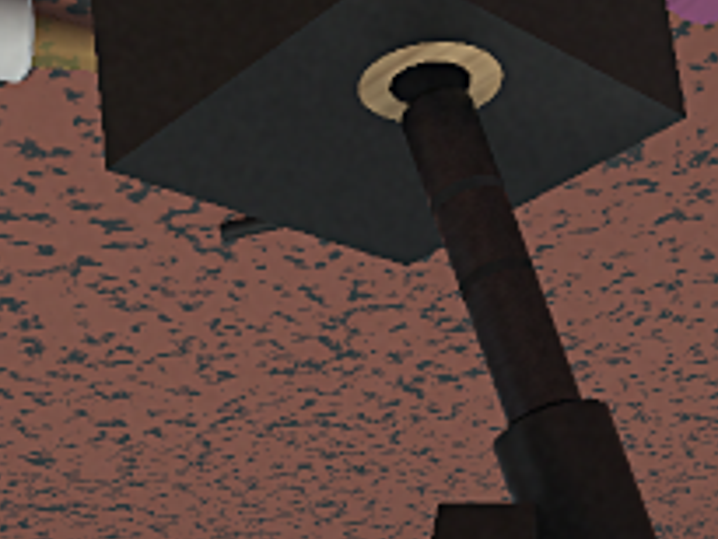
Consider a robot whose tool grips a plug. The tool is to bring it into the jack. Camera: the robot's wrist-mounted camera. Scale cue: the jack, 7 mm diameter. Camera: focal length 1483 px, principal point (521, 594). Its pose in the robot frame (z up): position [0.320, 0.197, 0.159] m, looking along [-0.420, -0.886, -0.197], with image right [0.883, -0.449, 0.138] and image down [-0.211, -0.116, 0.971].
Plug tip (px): (433, 101)
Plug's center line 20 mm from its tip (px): (510, 315)
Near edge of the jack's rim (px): (427, 60)
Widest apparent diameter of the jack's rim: 83 px
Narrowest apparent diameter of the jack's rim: 45 px
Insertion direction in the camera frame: [-0.14, -0.97, 0.20]
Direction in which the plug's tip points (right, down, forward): [-0.32, -0.93, 0.19]
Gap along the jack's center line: 2 mm
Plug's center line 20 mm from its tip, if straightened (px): (464, 325)
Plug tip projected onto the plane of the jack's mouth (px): (430, 84)
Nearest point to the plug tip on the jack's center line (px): (433, 101)
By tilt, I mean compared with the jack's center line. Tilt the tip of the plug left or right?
Right
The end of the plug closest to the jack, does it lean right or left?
It leans left.
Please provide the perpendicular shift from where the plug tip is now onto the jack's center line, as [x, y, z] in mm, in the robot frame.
[0.0, 0.1, 0.0]
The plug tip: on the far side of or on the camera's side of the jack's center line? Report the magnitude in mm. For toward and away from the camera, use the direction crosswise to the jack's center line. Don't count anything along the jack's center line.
0 mm
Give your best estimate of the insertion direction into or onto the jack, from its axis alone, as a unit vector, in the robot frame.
[0.00, 0.00, -1.00]
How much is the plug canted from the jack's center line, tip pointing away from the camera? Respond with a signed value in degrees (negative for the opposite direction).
0
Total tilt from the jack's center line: 11°
